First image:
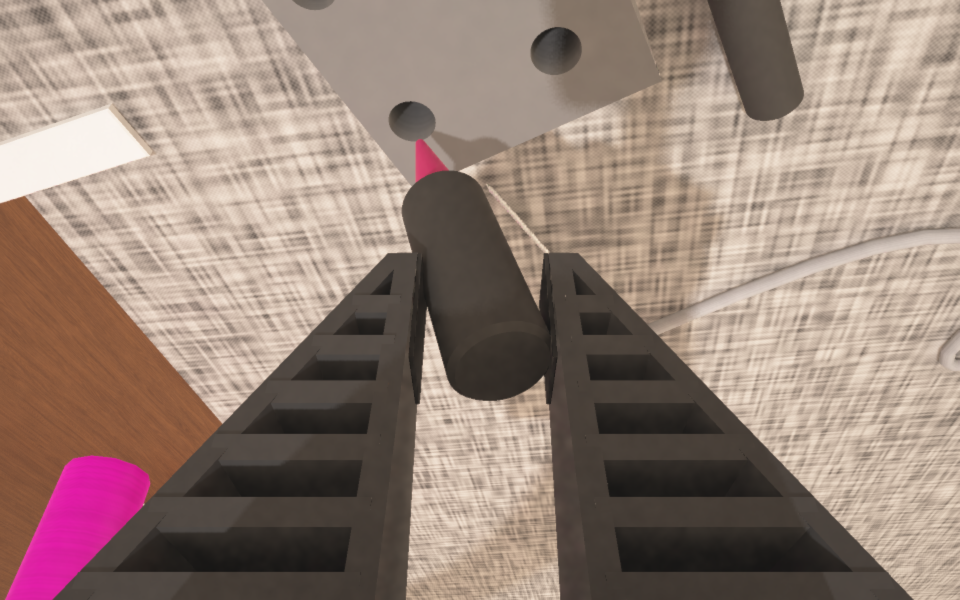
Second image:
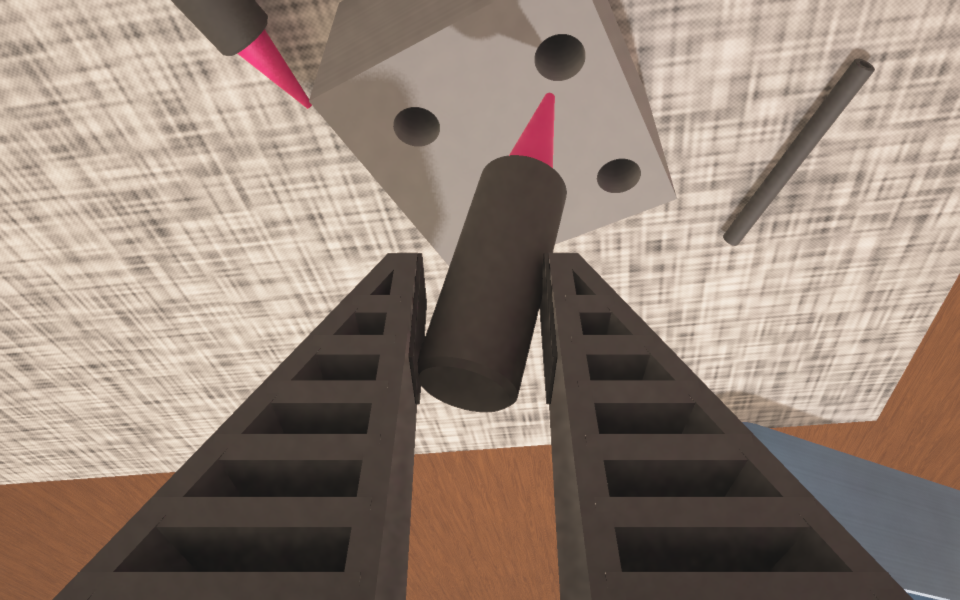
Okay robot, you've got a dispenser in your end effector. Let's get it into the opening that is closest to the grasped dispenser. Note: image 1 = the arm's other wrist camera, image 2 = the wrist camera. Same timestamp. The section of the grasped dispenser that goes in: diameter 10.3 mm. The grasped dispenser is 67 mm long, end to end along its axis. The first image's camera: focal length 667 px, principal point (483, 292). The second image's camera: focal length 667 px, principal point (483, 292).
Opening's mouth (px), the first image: (412, 121)
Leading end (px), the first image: (420, 143)
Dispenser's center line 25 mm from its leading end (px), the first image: (443, 207)
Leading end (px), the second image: (549, 96)
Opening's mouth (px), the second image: (559, 58)
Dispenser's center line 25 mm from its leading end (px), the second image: (523, 186)
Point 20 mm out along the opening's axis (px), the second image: (567, 112)
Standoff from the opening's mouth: 11.1 mm
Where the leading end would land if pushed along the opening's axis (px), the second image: (546, 67)
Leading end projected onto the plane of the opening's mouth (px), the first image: (423, 113)

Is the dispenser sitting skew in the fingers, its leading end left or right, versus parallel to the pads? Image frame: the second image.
Right

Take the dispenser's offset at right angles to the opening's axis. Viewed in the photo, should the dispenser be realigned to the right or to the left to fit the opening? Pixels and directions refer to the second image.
Right

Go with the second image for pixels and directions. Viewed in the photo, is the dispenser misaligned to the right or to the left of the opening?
Left

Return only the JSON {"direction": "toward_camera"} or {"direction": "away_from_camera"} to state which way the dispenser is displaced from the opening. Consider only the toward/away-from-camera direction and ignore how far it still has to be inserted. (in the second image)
{"direction": "away_from_camera"}

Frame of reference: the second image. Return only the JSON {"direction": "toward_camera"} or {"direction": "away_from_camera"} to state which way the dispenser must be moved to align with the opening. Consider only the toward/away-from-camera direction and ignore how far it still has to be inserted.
{"direction": "toward_camera"}

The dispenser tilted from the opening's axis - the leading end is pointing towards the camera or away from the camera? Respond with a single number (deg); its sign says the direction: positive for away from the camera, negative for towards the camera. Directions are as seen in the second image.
-4.6

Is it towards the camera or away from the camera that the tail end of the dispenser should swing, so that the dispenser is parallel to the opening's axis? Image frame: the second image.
Towards
